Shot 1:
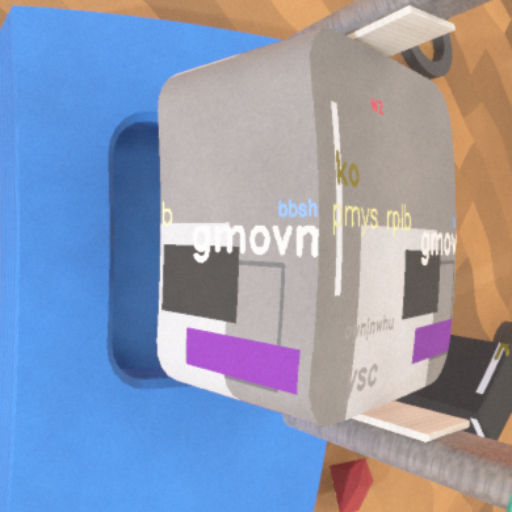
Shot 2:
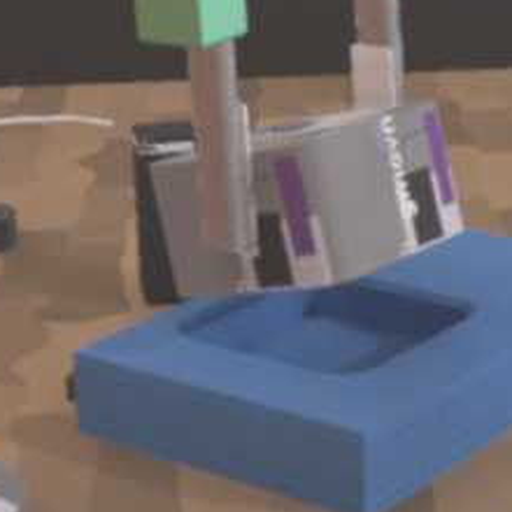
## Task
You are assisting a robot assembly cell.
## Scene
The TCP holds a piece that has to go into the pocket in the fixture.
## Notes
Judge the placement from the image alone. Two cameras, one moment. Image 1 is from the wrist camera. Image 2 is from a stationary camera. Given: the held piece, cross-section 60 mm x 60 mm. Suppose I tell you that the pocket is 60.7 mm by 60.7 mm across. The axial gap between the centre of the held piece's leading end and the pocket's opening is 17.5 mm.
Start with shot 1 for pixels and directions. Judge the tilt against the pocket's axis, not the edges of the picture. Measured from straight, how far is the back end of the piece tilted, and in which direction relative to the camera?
15°, away from the camera

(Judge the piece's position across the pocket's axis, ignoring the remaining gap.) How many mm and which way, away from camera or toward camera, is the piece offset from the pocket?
3 mm toward the camera.

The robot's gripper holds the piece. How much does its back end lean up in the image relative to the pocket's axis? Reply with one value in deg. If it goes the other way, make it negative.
-1
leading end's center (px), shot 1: (260, 228)
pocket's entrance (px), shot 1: (228, 251)
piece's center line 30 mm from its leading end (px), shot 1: (378, 229)
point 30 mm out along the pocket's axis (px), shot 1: (305, 253)
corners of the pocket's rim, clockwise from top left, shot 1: (114, 117), (313, 136), (311, 366), (112, 383)
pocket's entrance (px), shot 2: (326, 317)
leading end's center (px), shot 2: (321, 262)
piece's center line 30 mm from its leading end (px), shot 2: (296, 152)
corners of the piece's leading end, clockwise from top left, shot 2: (165, 300), (305, 243), (475, 225), (340, 285)
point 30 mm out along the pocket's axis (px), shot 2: (323, 211)
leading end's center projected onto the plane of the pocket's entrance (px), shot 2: (323, 325)
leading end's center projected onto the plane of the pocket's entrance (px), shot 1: (219, 230)

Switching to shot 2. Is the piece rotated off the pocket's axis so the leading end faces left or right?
right

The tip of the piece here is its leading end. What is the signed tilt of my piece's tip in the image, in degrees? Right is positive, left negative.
11°
